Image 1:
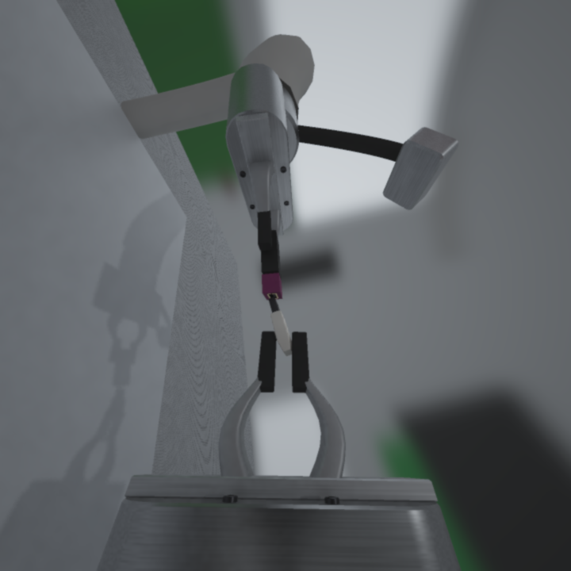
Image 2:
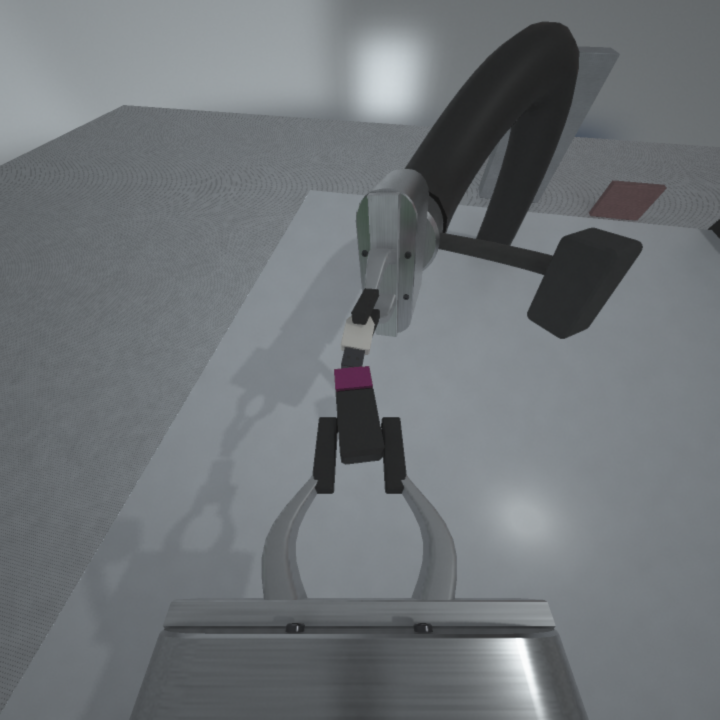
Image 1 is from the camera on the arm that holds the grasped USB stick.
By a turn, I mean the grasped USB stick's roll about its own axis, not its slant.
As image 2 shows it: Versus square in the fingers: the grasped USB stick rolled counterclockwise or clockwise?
Clockwise
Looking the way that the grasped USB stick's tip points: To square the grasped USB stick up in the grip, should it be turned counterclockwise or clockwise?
Clockwise
